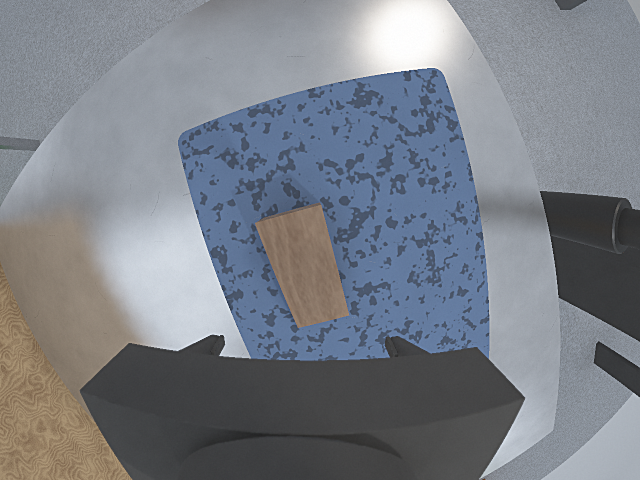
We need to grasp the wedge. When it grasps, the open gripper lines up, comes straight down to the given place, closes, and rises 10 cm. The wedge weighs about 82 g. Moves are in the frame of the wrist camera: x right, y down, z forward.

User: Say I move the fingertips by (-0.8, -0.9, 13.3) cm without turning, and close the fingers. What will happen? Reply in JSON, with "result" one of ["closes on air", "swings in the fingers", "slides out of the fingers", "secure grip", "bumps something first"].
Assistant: {"result": "secure grip"}
